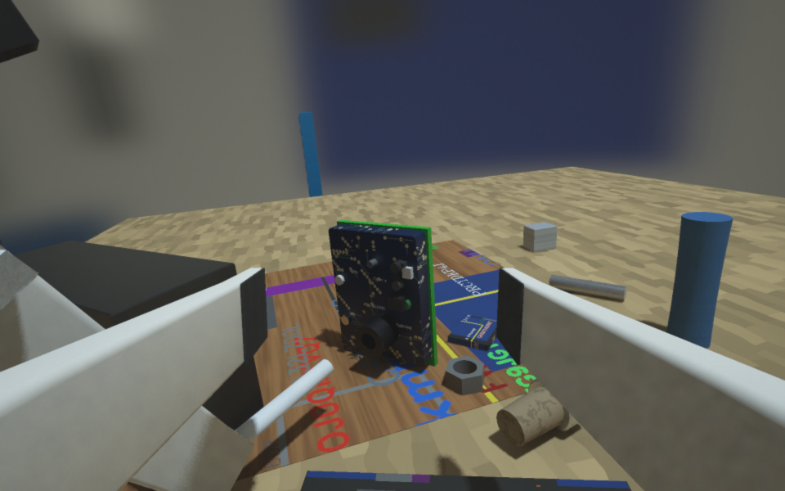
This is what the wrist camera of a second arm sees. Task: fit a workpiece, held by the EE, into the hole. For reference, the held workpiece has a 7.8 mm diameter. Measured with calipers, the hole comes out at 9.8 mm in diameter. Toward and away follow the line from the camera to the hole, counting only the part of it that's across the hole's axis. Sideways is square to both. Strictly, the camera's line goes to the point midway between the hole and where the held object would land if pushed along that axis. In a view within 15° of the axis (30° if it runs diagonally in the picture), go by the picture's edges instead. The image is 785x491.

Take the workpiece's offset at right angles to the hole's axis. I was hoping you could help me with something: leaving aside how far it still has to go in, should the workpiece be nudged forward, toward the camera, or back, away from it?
back

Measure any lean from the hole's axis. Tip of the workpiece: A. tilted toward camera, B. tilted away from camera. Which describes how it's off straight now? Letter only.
A

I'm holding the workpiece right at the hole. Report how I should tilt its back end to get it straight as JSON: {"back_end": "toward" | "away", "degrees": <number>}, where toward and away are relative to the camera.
{"back_end": "toward", "degrees": 2}

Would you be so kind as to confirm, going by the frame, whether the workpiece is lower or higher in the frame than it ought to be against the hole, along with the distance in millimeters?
Higher, 3 mm

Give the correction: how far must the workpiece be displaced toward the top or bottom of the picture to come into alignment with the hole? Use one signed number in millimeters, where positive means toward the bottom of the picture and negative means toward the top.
+3 mm

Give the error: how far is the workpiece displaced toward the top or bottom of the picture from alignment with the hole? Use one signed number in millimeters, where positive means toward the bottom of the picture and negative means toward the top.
-3 mm
